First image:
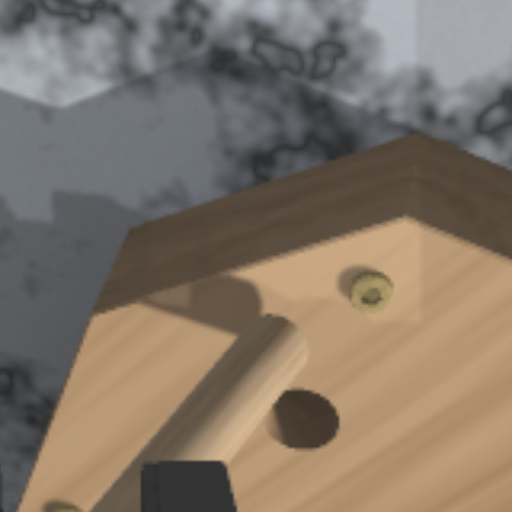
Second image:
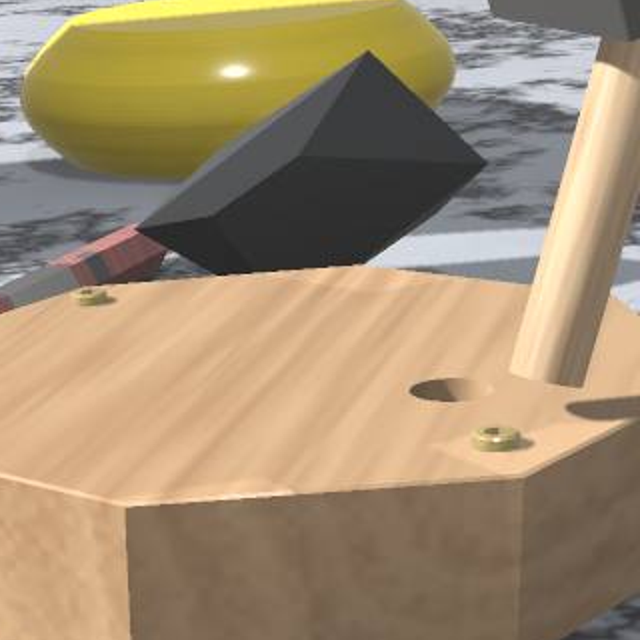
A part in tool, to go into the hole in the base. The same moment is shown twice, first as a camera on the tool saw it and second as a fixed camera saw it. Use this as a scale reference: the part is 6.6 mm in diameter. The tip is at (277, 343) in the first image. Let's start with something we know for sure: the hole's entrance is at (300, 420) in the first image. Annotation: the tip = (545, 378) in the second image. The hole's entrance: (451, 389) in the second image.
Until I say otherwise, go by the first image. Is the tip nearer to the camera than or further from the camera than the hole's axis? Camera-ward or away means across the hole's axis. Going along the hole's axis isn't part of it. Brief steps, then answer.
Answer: The first image: tip at (277, 343), hole at (300, 420)
The second image: tip at (545, 378), hole at (451, 389)
Let g be the gap along the axis, d the offset away from the first image's camera, and s the offset to the right in the first image
s ≈ -4.1 mm
In the first image it looks -6.7 mm out along the axis: 0.62 g + 0.79 d + 0.02 s = -6.7
In the second image it looks 0.9 mm out along the axis: 0.96 g + 0.26 d - 0.11 s = 0.9
Solving: g = 3.5 mm, d = -11.1 mm
So: Nearer
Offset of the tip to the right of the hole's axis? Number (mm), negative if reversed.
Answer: -4.1
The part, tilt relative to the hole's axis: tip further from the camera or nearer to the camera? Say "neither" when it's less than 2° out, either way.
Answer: Nearer
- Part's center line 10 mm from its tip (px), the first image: (231, 399)
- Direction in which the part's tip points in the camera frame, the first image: [0.50, -0.56, 0.66]
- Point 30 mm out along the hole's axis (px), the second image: (459, 65)
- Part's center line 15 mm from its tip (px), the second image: (593, 211)
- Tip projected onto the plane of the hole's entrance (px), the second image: (544, 414)
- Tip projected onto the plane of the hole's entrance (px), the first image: (282, 324)
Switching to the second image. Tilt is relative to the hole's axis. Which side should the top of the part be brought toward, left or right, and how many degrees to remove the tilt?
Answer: Left, 13°
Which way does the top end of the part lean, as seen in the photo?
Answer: Right
